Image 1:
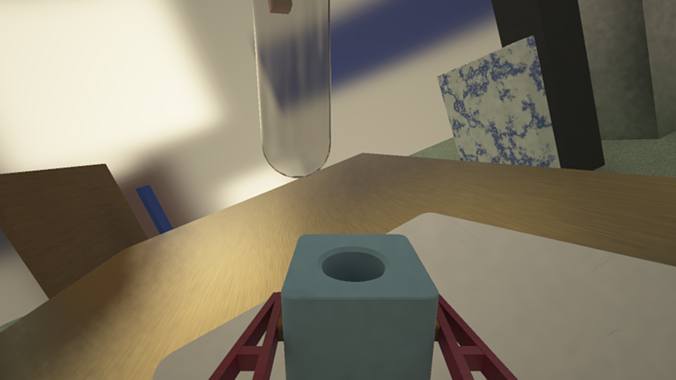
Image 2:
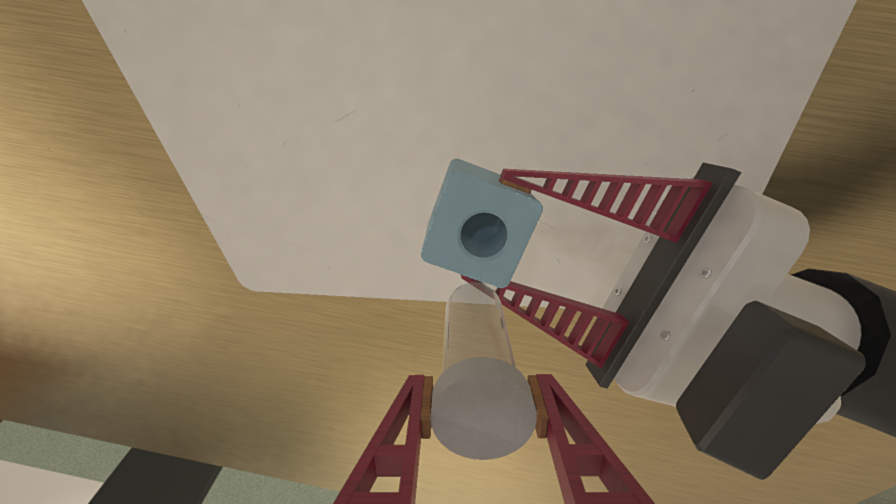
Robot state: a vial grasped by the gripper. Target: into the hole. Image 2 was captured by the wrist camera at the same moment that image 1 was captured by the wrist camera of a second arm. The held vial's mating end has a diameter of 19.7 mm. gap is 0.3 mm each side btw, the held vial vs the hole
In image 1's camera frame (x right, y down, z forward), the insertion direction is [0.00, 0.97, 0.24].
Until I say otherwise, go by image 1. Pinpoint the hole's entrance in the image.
(353, 261)

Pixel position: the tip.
(298, 177)

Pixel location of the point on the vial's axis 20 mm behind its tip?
(295, 106)

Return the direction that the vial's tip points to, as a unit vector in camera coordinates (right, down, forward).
[0.00, 0.97, 0.24]

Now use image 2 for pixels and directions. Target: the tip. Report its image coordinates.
(472, 298)

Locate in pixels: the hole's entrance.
(484, 236)

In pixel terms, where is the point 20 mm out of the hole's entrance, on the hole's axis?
(488, 252)

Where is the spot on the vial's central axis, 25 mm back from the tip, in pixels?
(475, 334)

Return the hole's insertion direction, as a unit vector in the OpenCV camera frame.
[0.01, -0.33, 0.94]

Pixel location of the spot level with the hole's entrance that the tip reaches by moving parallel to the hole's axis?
(469, 270)

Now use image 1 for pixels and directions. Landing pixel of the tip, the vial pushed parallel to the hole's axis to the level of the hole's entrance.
(301, 261)

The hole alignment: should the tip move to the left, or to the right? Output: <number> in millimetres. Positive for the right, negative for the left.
16.6

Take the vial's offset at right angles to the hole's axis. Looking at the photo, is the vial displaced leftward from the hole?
Yes

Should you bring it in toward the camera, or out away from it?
In toward the camera

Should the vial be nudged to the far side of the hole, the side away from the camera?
No
